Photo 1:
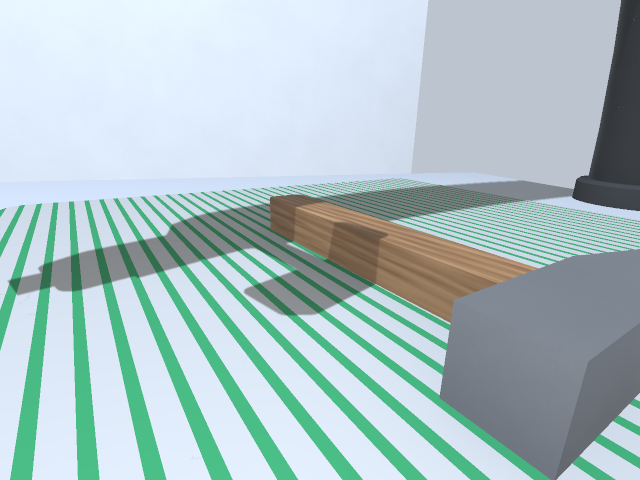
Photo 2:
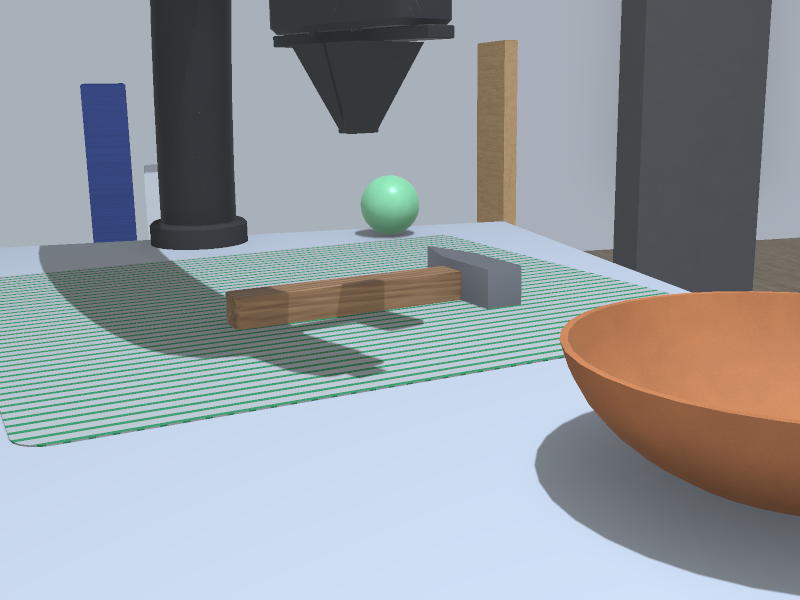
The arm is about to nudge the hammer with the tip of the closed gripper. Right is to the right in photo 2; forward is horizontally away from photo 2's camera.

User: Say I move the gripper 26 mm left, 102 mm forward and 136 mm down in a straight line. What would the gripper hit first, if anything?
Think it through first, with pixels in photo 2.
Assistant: Path of the gripper's tip: (358, 132) to (329, 340)
Height above the table: 120 mm to -16 mm
After 142 mm, a finger hits the hammer at (336, 286).
Answer: The hammer
